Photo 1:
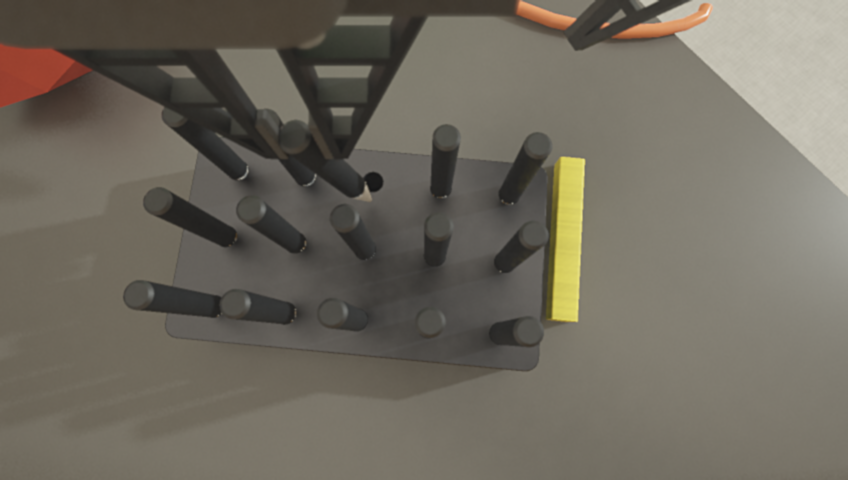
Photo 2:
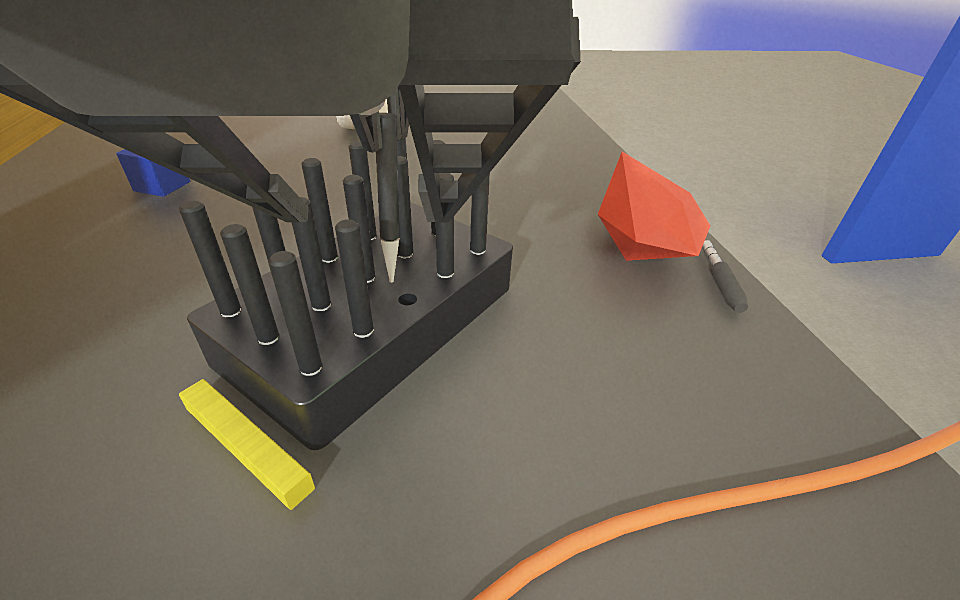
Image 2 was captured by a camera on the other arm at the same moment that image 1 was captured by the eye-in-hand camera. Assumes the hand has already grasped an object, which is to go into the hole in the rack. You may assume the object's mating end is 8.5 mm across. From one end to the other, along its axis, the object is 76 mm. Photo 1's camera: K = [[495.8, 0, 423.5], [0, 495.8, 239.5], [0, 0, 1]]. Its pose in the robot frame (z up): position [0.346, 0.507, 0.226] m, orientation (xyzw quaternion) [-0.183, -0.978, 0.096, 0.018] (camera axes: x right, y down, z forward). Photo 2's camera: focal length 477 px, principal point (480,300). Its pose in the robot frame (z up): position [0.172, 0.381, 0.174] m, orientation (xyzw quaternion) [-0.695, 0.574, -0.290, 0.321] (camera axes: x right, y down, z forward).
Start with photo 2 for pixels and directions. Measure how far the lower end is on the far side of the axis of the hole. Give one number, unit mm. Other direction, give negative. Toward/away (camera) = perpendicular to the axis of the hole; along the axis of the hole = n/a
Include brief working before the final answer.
Photo 2: lower end at (391,281), hole at (407,299)
Photo 1: lower end at (369,199), hole at (372,182)
Let g be the gap along the axis, d the offset away from photo 2's camera, and s the offset to the right in photo 2
s ≈ -6.8 mm
In photo 2 it looks 9.1 mm out along the axis: 0.78 g + 0.62 d + 0.01 s = 9.1
In photo 1 it looks -3.3 mm across the axis (right is positive): -0.92 d - 0.39 s = -3.3
Solving: g = 6.6 mm, d = 6.5 mm
Answer: 6.5
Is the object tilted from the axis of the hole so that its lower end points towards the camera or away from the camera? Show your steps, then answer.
If it were straight, the object would be seen about 54° from end-on
It's seen about 62° from end-on
Its back end leans 62 - 54 = 8° away from the camera, so its lower end points towards the camera
Answer: towards
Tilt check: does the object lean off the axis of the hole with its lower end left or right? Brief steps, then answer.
Lower end at (391,281)
50 mm back along its center line: (387,177)
If it were straight, that would be at (381,184)
The difference has a component of 6.0 px right
At about 2.42 px/mm, that's 6.0 / 2.42 = 2.5 mm
Its back end leans asin(2.5 / 50) = 3° that way, so its lower end points left
Answer: left
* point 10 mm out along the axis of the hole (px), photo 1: (370,174)
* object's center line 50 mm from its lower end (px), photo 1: (327,164)
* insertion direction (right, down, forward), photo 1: [0.00, 0.19, 0.98]
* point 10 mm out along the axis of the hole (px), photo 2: (406,282)
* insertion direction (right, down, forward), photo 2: [-0.04, 0.78, 0.63]
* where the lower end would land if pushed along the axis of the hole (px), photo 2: (392,292)
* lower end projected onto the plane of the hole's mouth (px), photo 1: (371,204)
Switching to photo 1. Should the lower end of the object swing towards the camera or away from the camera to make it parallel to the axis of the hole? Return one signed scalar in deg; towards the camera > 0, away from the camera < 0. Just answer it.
1
